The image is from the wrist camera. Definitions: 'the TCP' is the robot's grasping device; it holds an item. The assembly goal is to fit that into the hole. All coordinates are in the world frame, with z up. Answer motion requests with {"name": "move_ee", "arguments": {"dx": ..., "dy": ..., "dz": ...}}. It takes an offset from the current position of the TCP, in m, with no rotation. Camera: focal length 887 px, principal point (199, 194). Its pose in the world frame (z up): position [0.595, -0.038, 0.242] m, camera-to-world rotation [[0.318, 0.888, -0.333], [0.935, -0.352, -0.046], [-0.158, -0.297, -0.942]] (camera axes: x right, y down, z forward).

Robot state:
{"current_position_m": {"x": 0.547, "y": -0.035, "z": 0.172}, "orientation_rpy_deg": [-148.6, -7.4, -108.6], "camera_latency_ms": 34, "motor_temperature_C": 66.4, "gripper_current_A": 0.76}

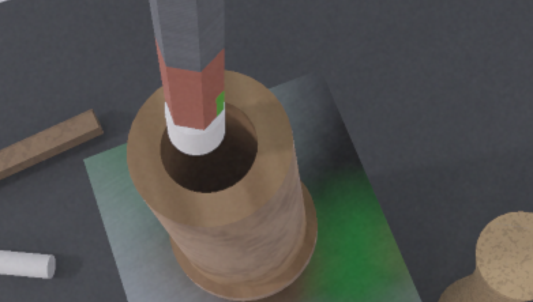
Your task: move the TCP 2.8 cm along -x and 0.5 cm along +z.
{"name": "move_ee", "arguments": {"dx": -0.028, "dy": 0.000, "dz": 0.005}}
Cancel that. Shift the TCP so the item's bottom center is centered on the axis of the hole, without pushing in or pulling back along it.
{"name": "move_ee", "arguments": {"dx": 0.001, "dy": 0.001, "dz": 0.000}}
